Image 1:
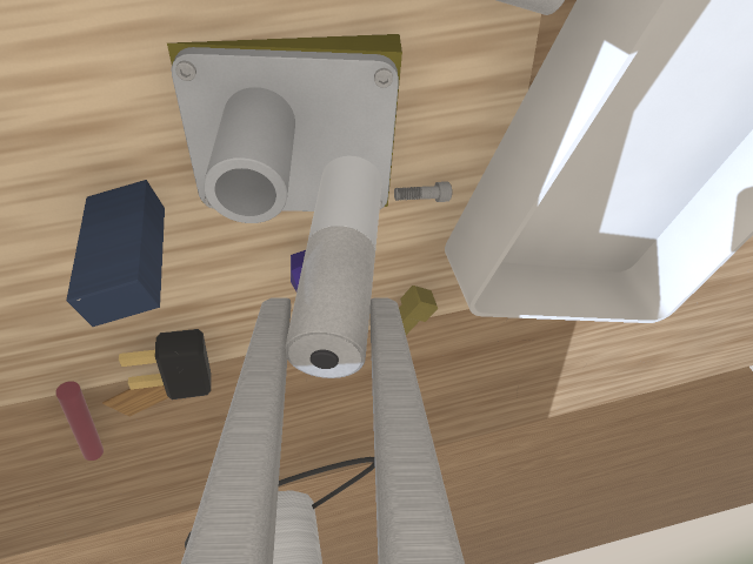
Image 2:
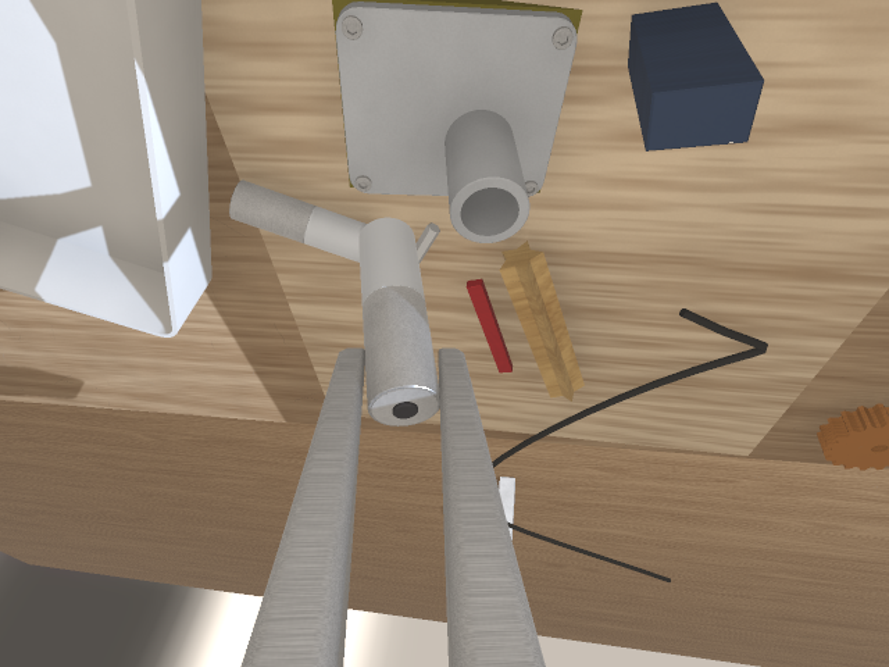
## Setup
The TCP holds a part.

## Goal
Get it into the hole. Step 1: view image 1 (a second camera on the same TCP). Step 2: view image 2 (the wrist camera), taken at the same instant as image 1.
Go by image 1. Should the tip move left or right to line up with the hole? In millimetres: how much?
32 mm left
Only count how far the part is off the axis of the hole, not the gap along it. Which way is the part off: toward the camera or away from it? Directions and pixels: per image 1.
Toward the camera, 13 mm.
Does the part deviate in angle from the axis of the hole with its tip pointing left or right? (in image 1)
right
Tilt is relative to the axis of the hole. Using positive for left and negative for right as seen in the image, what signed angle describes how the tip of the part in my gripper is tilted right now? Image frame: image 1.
-6°
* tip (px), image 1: [352, 180]
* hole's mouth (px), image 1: [245, 193]
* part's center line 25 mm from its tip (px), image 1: [343, 236]
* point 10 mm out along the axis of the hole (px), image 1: [241, 213]
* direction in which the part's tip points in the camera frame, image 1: [0.06, -0.74, 0.67]
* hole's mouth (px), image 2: [489, 212]
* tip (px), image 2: [386, 239]
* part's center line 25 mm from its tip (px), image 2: [392, 293]
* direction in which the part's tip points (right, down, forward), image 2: [-0.14, -0.76, 0.64]
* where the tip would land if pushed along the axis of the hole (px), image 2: [387, 232]
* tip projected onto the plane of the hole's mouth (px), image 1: [351, 172]
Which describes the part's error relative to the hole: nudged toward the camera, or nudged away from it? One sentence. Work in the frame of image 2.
It's nudged away from the camera.
